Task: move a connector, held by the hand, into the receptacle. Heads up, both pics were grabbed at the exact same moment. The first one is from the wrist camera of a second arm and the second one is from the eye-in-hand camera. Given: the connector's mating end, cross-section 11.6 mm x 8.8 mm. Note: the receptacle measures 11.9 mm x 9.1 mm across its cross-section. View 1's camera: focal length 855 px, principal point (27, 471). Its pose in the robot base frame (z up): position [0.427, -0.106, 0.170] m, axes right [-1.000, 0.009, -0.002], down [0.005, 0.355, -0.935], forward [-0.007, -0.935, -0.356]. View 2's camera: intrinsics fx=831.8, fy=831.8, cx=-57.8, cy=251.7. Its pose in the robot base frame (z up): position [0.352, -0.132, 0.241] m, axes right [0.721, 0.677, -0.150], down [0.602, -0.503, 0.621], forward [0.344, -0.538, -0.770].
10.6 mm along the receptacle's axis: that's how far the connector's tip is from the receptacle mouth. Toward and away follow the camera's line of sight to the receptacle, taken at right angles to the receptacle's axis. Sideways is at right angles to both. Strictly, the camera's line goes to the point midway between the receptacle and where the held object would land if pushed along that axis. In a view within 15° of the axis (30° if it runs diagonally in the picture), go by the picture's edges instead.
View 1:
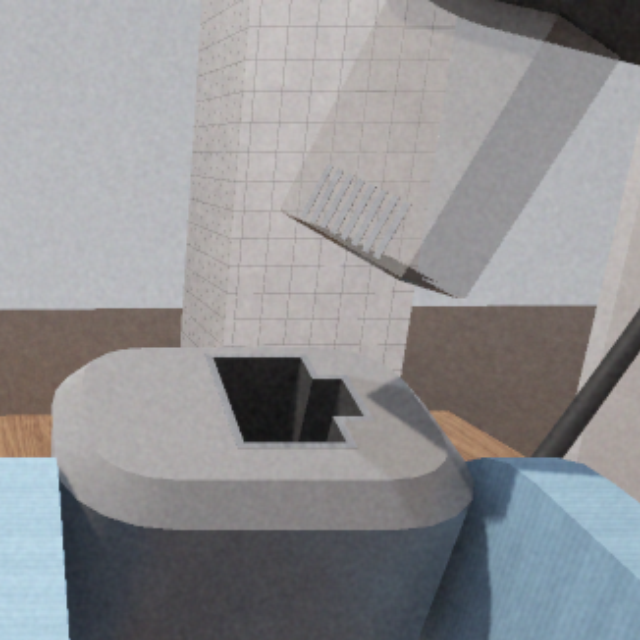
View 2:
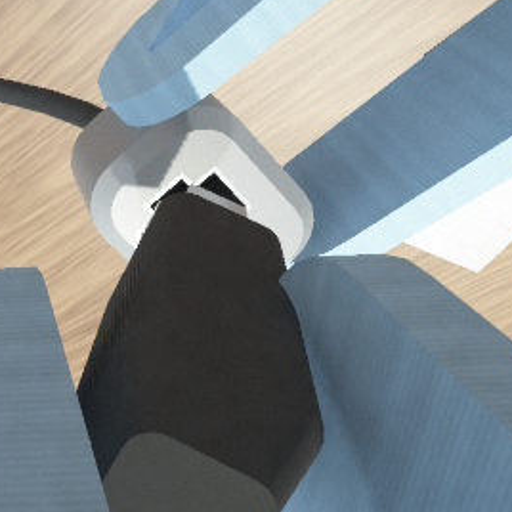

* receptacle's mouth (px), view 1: (274, 397)
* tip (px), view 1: (367, 254)
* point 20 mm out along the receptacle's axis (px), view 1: (332, 104)
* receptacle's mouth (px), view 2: (192, 220)
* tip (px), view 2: (194, 239)
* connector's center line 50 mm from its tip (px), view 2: (170, 470)
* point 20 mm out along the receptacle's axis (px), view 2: (248, 302)
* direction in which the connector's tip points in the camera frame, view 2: [0.30, -0.29, 0.91]
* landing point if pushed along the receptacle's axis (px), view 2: (168, 201)
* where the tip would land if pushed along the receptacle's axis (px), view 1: (332, 394)

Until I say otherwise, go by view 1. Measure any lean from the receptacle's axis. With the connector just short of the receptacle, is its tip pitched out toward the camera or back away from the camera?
Out toward the camera

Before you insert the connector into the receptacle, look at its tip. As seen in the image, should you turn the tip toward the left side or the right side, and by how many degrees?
The right side, 17 degrees

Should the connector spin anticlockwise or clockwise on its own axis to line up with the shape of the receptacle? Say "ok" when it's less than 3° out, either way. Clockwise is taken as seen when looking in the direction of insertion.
clockwise

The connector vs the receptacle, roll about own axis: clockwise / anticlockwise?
anticlockwise

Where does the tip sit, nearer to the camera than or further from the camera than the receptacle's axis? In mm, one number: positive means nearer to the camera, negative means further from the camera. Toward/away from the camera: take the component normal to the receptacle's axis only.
-2

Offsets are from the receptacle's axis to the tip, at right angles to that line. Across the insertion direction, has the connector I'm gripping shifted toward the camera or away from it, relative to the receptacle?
It has shifted away from the camera.

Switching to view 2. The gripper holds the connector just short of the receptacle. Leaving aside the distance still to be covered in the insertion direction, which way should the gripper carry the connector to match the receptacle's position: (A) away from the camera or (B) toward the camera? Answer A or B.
A
